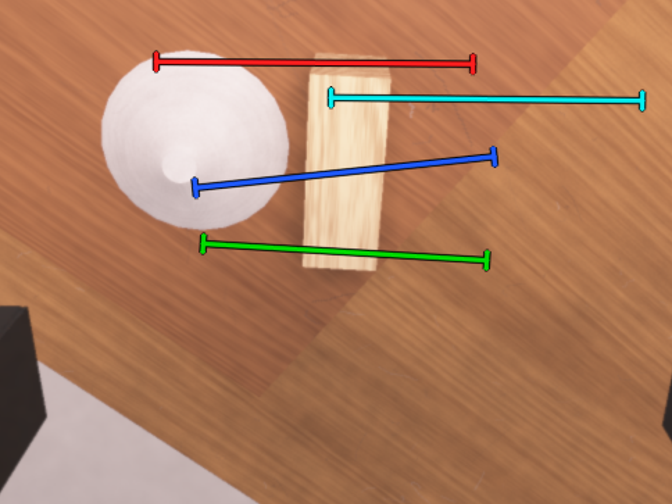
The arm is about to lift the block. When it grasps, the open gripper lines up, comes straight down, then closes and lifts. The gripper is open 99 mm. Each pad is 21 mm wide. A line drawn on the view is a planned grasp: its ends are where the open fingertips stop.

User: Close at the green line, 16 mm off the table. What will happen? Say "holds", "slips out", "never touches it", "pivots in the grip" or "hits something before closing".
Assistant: holds
